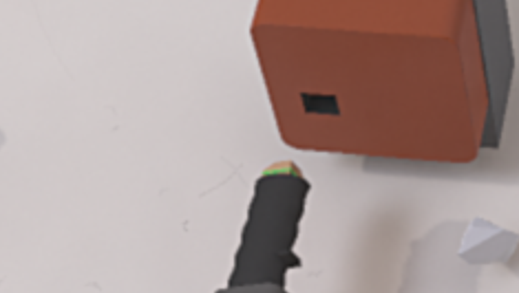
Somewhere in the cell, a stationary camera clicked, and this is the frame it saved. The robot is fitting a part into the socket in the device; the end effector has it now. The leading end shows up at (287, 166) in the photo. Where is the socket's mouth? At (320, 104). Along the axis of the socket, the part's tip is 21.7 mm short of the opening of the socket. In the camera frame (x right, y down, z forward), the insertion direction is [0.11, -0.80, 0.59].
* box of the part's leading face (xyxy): [274, 159, 300, 172]
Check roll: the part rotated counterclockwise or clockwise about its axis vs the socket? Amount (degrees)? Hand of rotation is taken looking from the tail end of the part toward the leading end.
Hard to tell from this view: probably between 15 degrees counterclockwise and 46 degrees counterclockwise. A closer look or another angle would help.
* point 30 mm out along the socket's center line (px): (298, 192)
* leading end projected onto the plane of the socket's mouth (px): (303, 102)
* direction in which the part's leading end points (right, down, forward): [0.12, -0.79, 0.59]
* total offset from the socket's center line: 4.8 mm
